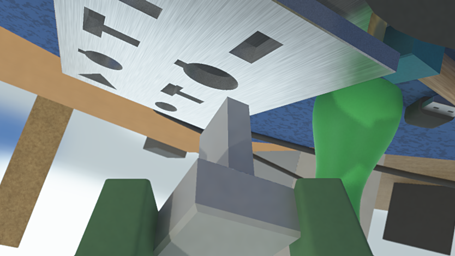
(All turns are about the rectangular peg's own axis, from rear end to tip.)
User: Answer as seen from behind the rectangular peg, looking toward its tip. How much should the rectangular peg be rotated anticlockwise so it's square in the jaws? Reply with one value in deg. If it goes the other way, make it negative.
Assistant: 28
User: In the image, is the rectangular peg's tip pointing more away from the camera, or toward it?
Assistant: away
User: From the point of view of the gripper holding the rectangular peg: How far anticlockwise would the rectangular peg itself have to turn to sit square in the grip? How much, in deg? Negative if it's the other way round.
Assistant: 28
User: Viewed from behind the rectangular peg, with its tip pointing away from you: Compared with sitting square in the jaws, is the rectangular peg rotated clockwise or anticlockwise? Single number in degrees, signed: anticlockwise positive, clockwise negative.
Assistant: -28
